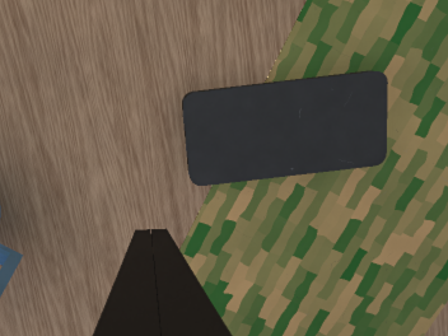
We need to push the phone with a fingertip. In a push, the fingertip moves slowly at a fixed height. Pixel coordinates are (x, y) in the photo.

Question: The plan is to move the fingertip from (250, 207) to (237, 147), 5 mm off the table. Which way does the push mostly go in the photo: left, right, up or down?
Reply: up

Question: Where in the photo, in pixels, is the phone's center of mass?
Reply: (284, 129)

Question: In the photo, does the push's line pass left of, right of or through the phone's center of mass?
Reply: Left of it

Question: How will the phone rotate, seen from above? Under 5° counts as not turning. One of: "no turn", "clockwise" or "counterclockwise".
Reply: clockwise
